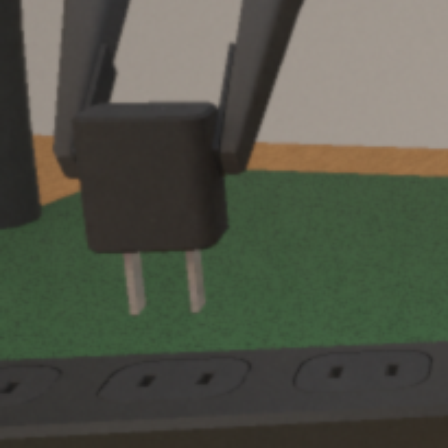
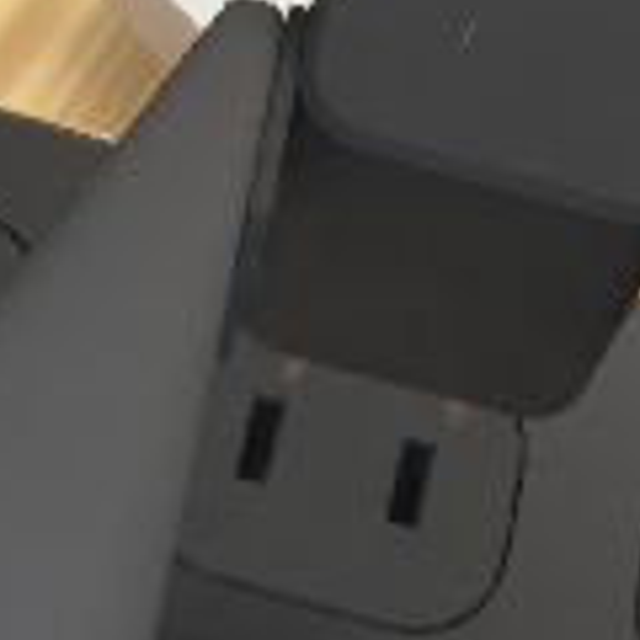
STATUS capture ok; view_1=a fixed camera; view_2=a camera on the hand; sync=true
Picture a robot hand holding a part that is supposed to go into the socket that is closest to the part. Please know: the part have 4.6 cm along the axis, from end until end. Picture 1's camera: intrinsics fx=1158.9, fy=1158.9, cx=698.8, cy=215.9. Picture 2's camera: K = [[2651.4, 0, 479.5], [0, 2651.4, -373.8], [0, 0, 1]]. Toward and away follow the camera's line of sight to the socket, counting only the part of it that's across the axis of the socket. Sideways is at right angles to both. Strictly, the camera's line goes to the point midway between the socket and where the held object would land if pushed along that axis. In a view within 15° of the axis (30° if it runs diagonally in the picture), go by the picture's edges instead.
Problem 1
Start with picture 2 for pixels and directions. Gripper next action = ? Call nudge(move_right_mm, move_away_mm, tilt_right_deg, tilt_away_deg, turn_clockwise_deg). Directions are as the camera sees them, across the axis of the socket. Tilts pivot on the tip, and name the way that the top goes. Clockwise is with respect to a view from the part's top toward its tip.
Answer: nudge(0.0, -0.1, 0, 0, 1)
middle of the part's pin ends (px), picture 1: [168, 310]
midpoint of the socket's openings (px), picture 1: [176, 379]
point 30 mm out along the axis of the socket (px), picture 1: [162, 253]
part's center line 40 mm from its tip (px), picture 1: [149, 134]
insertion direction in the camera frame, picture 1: [-0.02, 0.97, 0.26]
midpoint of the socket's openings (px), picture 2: [335, 460]
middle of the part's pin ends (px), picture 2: [376, 366]
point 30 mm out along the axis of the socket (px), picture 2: [413, 284]
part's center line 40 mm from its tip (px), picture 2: [498, 91]
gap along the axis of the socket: 17 mm
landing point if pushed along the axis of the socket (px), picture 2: [335, 459]
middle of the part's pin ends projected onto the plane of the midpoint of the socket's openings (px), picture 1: [176, 379]
